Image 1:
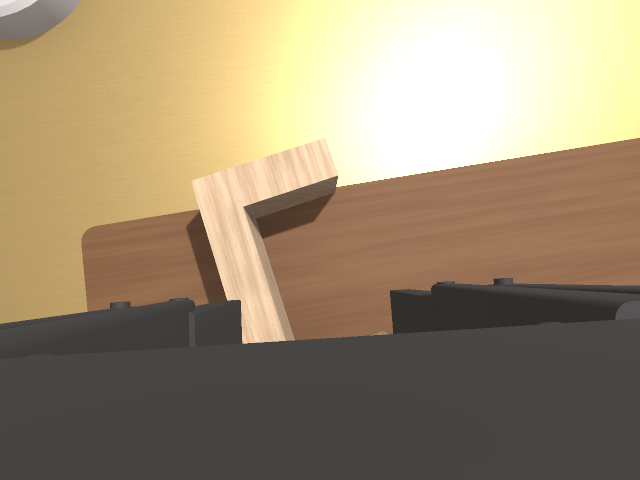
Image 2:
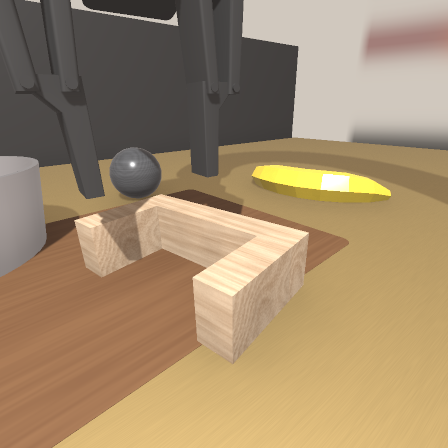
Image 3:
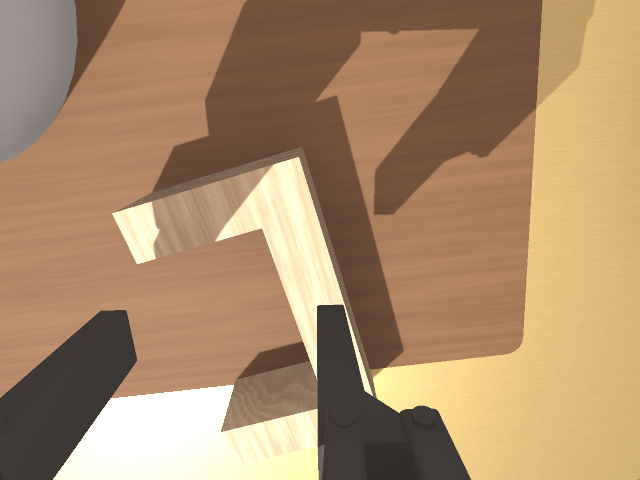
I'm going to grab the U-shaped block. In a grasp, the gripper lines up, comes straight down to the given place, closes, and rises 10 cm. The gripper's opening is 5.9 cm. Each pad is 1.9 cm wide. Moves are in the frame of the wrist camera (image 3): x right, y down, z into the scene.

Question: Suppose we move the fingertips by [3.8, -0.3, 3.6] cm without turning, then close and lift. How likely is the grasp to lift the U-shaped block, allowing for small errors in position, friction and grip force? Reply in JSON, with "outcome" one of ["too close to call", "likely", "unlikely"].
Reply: {"outcome": "likely"}

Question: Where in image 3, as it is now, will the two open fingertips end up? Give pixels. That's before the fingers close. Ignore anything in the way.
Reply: [267, 307] and [410, 303]

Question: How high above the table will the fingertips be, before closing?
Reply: 2.3 cm
